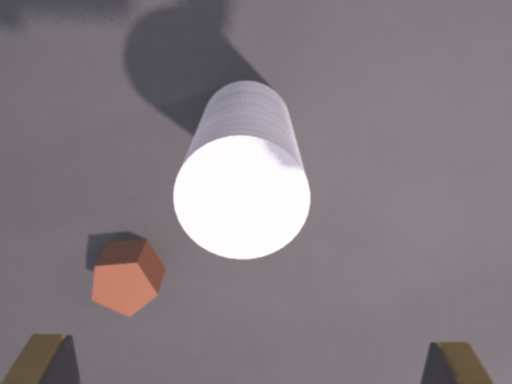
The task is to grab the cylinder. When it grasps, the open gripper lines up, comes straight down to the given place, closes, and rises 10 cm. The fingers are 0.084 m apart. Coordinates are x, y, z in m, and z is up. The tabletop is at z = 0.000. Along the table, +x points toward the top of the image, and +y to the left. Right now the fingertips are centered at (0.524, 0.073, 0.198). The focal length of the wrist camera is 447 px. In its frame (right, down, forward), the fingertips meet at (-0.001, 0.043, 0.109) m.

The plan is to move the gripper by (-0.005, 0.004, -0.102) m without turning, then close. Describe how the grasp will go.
It's held firmly, and lifts cleanly.

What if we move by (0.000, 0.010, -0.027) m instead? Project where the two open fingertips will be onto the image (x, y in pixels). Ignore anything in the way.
(78, 296) and (359, 301)

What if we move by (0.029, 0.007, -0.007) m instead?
(40, 249) and (402, 257)

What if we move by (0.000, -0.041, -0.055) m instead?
(250, 247) and (486, 252)
